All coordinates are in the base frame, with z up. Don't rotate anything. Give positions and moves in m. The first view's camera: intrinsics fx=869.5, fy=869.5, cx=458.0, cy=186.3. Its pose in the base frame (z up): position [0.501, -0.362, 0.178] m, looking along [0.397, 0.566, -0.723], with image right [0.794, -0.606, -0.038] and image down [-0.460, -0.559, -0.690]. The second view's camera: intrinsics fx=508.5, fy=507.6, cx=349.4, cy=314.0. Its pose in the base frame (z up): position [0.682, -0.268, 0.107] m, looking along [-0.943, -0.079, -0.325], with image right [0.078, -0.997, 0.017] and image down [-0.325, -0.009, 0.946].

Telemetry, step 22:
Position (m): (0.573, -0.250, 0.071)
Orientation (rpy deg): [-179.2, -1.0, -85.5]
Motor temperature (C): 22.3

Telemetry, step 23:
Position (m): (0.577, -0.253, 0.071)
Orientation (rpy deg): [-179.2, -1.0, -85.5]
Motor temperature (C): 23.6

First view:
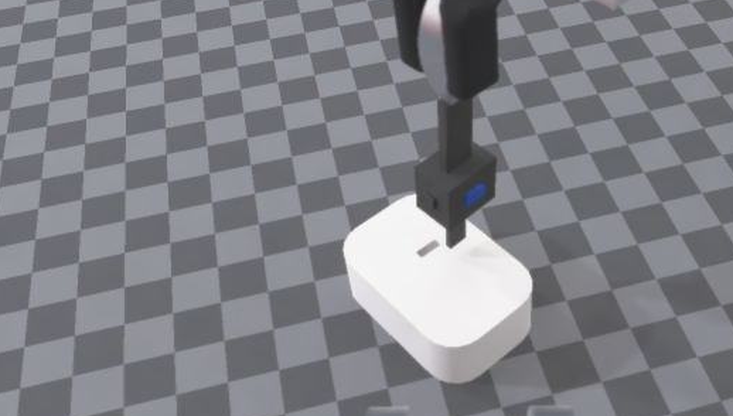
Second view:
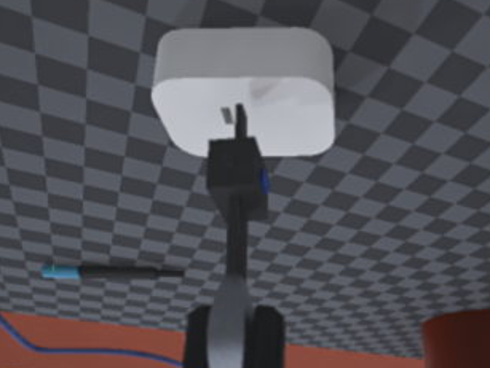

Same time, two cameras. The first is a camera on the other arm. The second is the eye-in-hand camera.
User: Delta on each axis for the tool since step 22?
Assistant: (0.004, -0.003, 0.000)

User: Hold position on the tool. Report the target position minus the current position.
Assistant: (0.000, 0.000, 0.000)

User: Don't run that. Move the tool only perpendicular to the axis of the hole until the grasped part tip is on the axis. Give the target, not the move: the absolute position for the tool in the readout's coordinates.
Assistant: (0.572, -0.249, 0.071)

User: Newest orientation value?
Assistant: [-179.2, -1.0, -85.5]
